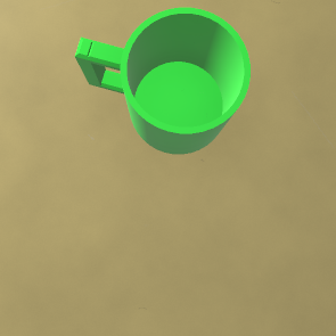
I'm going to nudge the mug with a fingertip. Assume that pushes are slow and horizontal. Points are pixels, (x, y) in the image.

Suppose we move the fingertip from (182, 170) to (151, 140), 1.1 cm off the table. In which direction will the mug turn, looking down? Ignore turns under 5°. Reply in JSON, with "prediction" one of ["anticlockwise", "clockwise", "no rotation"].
{"prediction": "clockwise"}
